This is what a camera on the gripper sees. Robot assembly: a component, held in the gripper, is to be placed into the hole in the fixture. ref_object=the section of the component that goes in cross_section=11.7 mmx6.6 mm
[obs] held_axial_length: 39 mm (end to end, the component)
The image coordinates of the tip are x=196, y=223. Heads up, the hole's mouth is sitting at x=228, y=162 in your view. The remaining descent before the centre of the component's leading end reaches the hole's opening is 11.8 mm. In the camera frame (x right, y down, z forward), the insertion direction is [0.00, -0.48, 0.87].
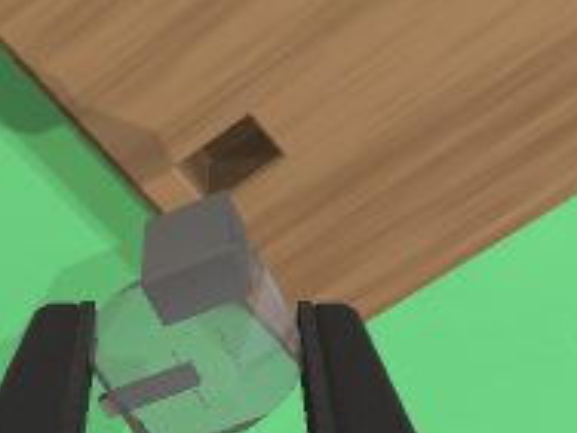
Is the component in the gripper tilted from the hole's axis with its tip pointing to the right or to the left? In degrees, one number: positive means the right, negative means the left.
0.0
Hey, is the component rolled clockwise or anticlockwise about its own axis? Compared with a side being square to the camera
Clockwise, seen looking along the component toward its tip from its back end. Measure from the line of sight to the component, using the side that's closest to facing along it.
Anticlockwise
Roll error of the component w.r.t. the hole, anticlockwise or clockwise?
Clockwise
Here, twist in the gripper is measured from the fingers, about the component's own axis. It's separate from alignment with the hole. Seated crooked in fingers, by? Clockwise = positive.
-25.0°
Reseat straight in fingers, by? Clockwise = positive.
+25.0°
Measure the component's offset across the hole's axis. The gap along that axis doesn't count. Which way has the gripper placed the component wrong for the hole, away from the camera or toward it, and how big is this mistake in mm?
Away from the camera, 2.8 mm.
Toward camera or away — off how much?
2.8 mm away from the camera.
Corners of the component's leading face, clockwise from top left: x=147, y=220, x=224, y=189, x=244, y=226, x=168, y=256
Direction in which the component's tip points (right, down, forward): [0.00, -0.48, 0.87]
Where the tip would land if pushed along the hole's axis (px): x=196, y=181
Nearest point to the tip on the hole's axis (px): x=230, y=204
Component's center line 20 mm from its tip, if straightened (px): x=196, y=312
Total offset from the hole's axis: 5.4 mm
